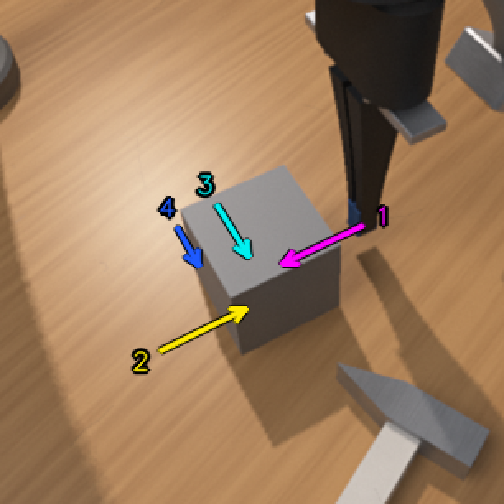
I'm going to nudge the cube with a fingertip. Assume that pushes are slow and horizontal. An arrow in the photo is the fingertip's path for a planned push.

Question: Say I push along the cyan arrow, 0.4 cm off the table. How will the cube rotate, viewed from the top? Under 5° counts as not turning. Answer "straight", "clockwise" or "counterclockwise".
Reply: straight
